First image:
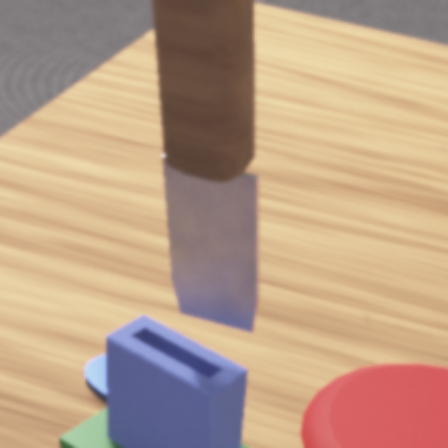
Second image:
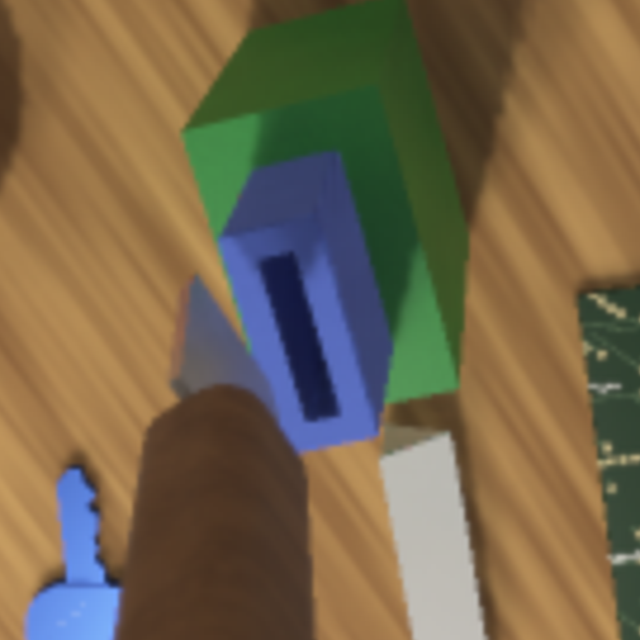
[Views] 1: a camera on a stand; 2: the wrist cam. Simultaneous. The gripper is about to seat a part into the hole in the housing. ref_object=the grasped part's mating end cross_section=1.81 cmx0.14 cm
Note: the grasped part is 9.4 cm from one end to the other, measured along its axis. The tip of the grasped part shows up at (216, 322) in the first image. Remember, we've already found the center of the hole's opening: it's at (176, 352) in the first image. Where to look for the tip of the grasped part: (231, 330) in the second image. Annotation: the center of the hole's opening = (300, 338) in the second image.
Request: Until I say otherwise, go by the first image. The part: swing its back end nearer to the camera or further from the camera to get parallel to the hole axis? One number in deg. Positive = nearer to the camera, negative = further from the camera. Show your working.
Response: If it were straight, the part would be seen about 57° from end-on
It's seen about 51° from end-on
Its back end leans 57 - 51 = 6° nearer to the camera, so its tip points further from the camera
So: -6
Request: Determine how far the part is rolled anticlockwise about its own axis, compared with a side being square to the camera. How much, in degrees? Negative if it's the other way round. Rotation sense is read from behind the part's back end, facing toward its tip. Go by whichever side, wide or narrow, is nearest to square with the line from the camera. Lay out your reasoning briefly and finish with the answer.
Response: Across its tip, its midline runs from (181, 312) to (252, 331)
Square to the camera, that would run from (177, 323) to (255, 321)
So it's rolled about 25° clockwise
So: -25
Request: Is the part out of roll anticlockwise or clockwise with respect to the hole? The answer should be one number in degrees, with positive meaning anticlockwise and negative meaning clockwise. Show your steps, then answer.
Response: Across its tip, its midline runs from (181, 312) to (252, 331)
Matched to the hole, that would run from (186, 306) to (247, 337)
So it's rolled about 16° anticlockwise
So: +16
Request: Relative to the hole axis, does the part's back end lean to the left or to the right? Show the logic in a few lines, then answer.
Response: Tip at (216, 322)
50 mm back along its center line: (206, 86)
If it were straight, that would be at (232, 73)
The difference has a component of 25.5 px to the left
At about 5.99 px/mm, that's 25.5 / 5.99 = 4.3 mm
Its back end leans asin(4.3 / 50) = 5° that way, so its tip points to the right
So: Left
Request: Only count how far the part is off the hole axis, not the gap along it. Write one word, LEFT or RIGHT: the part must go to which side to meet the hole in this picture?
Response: LEFT
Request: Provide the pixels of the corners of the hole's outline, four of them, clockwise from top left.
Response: (130, 335), (145, 327), (223, 369), (209, 378)
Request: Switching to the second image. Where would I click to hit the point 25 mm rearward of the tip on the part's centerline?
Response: (227, 414)
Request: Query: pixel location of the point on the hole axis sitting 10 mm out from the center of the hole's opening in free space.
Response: (290, 372)
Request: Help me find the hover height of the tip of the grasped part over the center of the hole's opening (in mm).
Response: 7.2 mm
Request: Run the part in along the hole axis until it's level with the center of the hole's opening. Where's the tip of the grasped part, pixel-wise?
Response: (240, 307)
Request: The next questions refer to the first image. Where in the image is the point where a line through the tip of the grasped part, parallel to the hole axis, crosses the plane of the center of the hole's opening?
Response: (214, 351)
